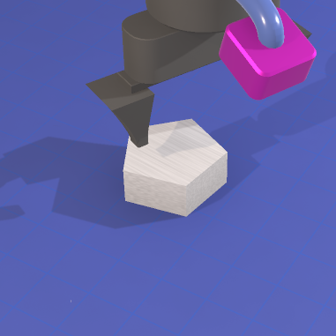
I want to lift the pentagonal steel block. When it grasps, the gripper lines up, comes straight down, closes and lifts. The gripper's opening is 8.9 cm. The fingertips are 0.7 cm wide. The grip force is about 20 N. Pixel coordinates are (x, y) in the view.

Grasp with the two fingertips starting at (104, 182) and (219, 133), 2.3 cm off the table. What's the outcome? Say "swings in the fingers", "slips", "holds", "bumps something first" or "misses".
holds
